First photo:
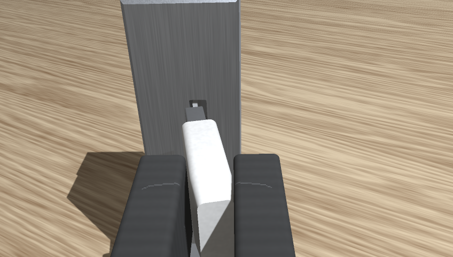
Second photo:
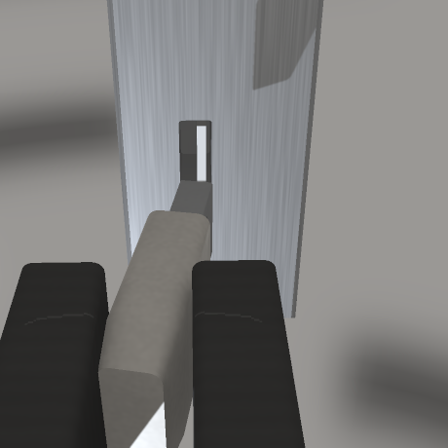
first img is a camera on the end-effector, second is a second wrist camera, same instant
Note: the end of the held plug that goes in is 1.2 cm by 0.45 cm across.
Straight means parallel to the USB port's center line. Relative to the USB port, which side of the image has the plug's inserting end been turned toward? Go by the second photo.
Right
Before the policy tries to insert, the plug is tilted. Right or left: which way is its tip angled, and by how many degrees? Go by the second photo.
Right, 11 degrees
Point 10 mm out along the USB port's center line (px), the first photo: (196, 138)
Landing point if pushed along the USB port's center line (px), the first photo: (197, 107)
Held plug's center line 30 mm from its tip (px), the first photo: (211, 207)
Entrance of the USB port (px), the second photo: (195, 157)
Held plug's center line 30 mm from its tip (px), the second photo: (149, 373)
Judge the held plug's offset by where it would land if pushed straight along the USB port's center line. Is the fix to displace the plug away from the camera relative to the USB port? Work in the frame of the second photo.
No
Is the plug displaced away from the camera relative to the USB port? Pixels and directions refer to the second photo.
Yes
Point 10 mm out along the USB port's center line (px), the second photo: (196, 193)
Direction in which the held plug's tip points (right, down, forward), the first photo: [-0.17, -0.52, 0.84]
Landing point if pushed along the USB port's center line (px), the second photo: (196, 178)
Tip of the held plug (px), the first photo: (195, 127)
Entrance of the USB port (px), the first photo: (198, 119)
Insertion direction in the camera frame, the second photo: [0.01, -0.56, 0.83]
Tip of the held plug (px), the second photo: (197, 216)
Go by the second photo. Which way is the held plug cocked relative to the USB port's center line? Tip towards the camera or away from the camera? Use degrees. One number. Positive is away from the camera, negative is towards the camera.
0
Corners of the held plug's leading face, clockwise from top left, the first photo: (184, 107), (202, 105), (205, 145), (188, 147)
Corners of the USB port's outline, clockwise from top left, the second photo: (178, 120), (211, 120), (211, 191), (180, 192)
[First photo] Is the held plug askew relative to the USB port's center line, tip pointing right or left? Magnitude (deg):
Left, 10 degrees
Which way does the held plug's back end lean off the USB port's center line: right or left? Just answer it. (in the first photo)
Right
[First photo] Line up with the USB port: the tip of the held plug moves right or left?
Right
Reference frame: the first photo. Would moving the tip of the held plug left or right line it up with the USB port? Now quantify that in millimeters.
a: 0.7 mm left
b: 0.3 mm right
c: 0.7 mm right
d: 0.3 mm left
c
